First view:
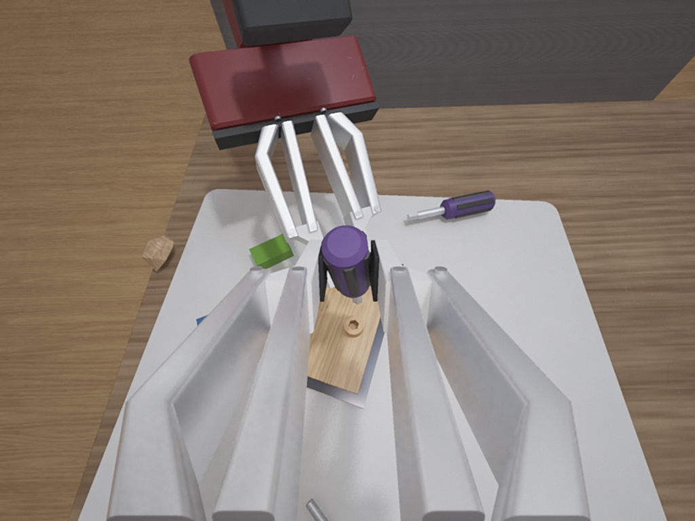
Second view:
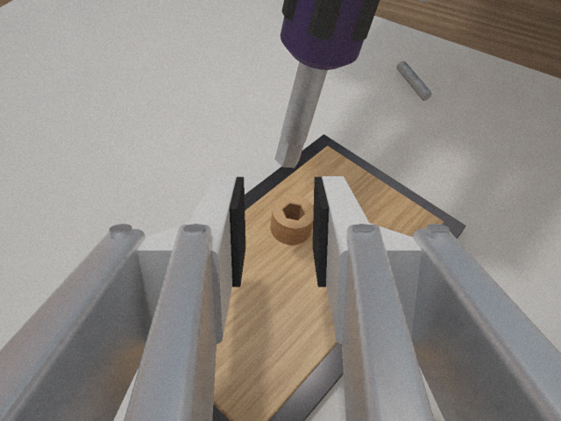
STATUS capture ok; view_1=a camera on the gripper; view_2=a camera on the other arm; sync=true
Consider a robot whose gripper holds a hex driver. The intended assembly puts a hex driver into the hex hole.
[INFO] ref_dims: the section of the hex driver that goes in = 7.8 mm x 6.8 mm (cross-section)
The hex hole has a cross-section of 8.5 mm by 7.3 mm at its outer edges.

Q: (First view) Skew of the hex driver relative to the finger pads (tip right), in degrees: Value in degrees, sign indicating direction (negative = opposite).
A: +5.3

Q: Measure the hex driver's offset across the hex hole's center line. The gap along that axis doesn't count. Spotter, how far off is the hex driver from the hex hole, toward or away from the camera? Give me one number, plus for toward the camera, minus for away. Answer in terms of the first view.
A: -9 mm

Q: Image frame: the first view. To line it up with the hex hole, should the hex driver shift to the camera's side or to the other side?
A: the camera's side

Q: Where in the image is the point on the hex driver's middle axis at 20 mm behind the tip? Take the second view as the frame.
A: (301, 109)

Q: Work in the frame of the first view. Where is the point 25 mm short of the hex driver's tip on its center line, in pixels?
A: (355, 289)

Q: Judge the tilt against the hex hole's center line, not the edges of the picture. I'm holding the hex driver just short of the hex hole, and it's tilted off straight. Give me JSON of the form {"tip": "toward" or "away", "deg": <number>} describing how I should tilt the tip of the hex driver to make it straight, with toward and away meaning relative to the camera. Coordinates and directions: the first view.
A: {"tip": "toward", "deg": 5.7}

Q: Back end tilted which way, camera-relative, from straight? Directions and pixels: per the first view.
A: Toward the camera.

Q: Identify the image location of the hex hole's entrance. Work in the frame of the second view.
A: (293, 211)

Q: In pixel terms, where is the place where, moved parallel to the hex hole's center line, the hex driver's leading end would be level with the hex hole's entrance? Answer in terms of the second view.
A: (277, 224)

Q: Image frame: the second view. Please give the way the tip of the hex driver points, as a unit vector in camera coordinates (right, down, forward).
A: [-0.20, 0.66, 0.73]

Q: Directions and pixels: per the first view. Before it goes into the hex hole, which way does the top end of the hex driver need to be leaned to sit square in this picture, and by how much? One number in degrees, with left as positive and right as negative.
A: -4.2°

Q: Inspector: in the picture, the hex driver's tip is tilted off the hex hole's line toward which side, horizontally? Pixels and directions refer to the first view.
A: Right

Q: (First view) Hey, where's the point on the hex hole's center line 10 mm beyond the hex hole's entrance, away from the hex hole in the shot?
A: (353, 320)

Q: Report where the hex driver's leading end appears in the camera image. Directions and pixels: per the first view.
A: (357, 299)

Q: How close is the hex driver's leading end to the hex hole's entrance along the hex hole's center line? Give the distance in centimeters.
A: 3.3 cm

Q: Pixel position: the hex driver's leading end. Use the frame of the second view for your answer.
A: (286, 160)

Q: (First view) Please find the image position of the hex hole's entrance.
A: (353, 324)

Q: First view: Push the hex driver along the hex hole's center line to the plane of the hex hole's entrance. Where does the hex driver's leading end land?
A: (357, 314)

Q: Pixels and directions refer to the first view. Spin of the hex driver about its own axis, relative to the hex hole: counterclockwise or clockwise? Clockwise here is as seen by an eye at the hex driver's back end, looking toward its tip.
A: counterclockwise
